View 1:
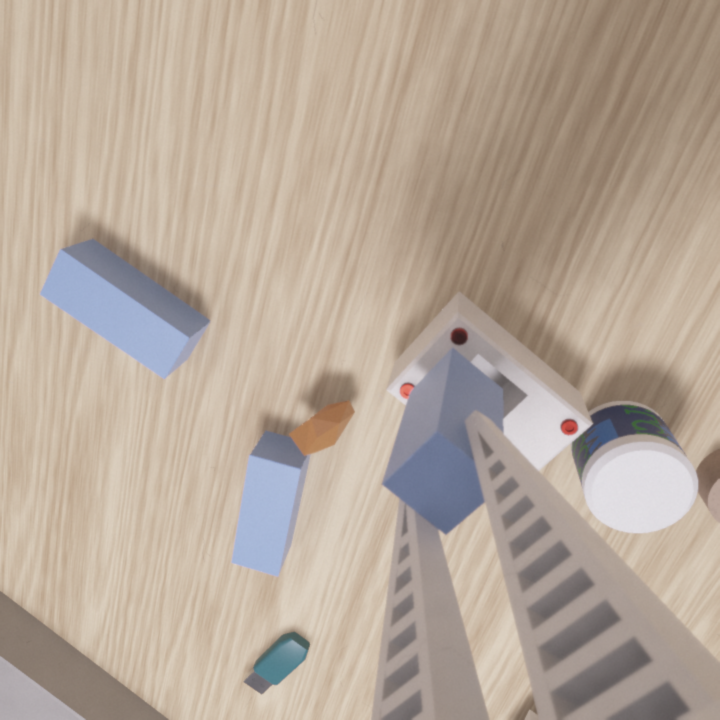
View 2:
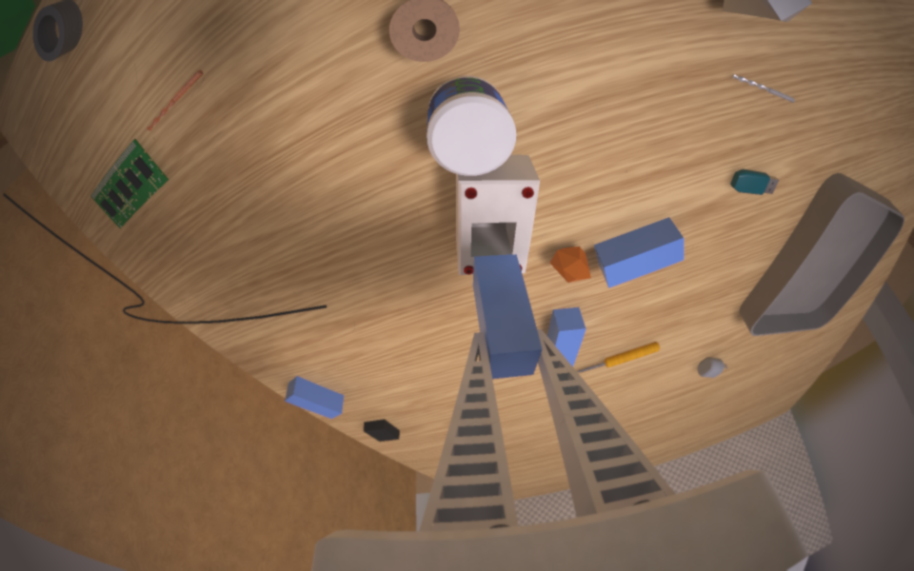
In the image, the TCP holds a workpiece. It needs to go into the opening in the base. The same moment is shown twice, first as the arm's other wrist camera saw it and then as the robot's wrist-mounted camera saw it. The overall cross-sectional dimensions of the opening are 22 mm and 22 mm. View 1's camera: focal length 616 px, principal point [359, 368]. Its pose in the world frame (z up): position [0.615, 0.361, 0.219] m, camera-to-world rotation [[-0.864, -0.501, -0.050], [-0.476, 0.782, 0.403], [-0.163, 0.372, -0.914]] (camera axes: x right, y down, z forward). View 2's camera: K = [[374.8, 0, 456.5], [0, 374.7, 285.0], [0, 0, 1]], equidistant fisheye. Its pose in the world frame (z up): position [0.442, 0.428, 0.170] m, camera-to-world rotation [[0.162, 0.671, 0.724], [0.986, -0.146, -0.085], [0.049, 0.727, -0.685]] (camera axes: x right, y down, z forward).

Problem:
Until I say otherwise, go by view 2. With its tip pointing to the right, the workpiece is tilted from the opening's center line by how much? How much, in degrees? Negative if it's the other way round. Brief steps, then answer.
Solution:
Tip at [493, 270]
50 mm back along its center line: [511, 355]
If it were straight, that would be at [507, 354]
The difference has a component of 3.8 px to the right
At about 2.4 px/mm, that's 3.8 / 2.4 = 1.6 mm
Its tail end leans asin(1.6 / 50) = 2° that way, so its tip points to the left
Answer: -2
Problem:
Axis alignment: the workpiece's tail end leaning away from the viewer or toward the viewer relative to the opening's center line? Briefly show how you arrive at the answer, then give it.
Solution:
If it were straight, the workpiece would be seen about 45° from end-on
It's seen about 47° from end-on
Its tail end leans 47 - 45 = 2° away from the viewer, so its tip points toward the viewer
Answer: away
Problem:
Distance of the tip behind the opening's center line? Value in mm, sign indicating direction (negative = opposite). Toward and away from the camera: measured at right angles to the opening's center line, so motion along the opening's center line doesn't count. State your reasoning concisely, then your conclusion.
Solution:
View 2: tip at [493, 270], opening at [493, 240]
View 1: tip at [455, 390], opening at [480, 397]
Let g be the gap along the axis, d the offset away from view 2's camera, and s the offset to the right in view 2
s ≈ -2.2 mm
In view 2 it looks 14.9 mm out along the axis: 0.65 g + 0.76 d + 0.01 s = 14.9
In view 1 it looks -2.6 mm out along the axis: 0.41 g - 0.5 d + 0.76 s = -2.6
Solving: g = 10.6 mm, d = 10.6 mm
Answer: +10.6
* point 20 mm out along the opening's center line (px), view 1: [481, 424]
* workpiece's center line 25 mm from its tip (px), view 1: [450, 426]
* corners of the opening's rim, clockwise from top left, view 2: [471, 223], [516, 222], [512, 255], [470, 256]
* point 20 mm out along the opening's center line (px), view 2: [498, 267]
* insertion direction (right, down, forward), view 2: [-0.05, -0.73, 0.68]
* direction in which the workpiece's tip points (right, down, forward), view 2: [-0.09, -0.74, 0.67]
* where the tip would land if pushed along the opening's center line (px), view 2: [491, 256]
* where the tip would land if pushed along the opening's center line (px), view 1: [456, 377]
